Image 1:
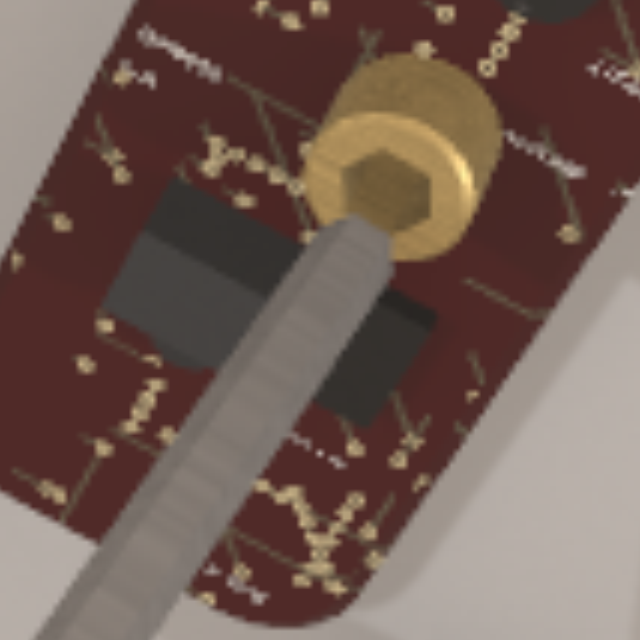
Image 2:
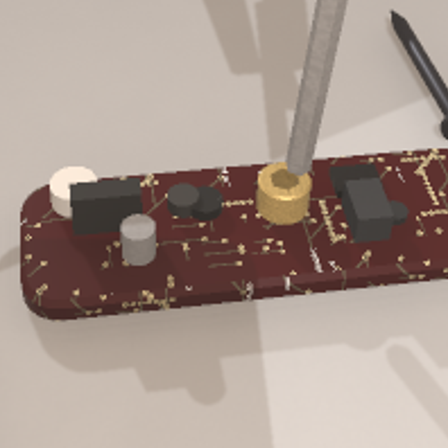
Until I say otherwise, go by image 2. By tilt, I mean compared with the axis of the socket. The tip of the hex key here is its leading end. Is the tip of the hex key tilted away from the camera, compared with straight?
Yes

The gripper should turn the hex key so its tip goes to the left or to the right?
So the tip goes to the right.

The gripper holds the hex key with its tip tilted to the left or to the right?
The tip is tilted to the left.

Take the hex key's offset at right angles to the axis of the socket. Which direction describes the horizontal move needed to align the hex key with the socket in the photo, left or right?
Left

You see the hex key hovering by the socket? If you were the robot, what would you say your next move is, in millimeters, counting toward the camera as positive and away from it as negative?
+0.6 mm

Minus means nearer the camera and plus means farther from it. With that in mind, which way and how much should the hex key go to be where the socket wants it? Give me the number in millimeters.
-0.6 mm
